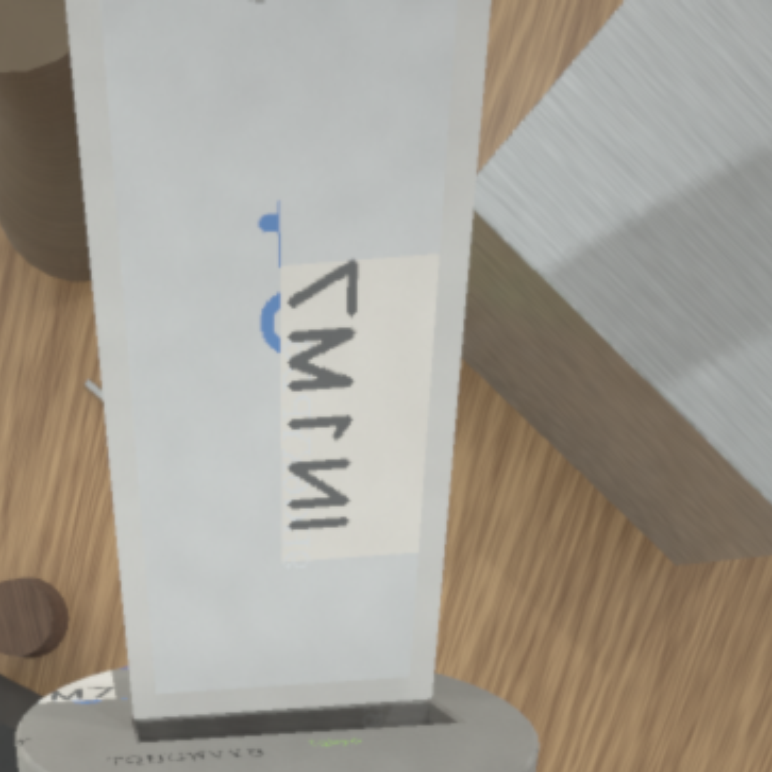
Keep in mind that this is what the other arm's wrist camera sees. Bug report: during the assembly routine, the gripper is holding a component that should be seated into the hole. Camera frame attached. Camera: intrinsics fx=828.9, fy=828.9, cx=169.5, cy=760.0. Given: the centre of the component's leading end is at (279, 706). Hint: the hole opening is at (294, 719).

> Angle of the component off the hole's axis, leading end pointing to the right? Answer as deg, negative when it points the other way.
2

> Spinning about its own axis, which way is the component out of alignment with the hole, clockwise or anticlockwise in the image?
It's out clockwise.

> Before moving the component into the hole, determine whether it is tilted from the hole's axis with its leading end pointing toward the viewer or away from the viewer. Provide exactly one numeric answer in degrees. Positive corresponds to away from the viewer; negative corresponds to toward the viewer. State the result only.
6

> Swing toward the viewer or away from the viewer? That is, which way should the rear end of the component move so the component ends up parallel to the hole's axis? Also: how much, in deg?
away, 6 degrees

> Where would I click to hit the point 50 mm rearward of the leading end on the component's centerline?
(276, 353)

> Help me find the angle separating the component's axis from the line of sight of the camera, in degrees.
66 degrees

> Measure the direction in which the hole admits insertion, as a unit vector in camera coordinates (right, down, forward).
[0.03, 0.93, 0.37]

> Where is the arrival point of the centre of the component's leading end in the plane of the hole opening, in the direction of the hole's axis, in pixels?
(278, 720)

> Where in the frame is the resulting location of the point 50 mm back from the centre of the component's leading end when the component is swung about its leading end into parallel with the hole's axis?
(287, 354)
